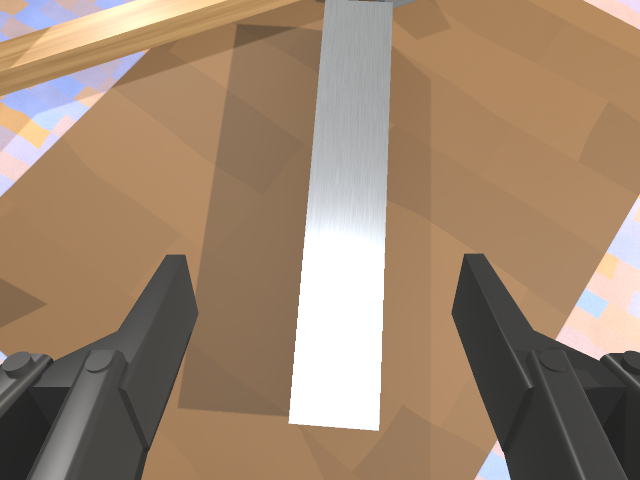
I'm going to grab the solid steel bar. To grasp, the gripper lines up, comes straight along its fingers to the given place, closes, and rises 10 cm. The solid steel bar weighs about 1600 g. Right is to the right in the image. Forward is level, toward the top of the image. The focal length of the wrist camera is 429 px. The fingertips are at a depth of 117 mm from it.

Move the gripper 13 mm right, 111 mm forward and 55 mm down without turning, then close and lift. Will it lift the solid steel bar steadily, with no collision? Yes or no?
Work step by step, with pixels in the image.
Open fingertips: (273, 72) and (428, 71)
Their height above the table: 40 mm
Way in: clear.
Between the pads: nothing. They close 7 mm to the side of it.
Answer: No

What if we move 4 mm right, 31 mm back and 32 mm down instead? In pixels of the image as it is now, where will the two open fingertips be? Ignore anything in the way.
(227, 397) and (450, 397)

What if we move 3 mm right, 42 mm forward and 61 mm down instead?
(249, 215) and (414, 214)

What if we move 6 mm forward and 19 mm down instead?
(211, 277) and (438, 277)

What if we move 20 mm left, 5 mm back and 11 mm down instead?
(134, 310) and (380, 309)

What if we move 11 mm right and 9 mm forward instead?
(235, 254) and (495, 254)

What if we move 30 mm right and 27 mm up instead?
(295, 262) and (639, 261)

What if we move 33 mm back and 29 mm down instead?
(210, 404) and (439, 404)
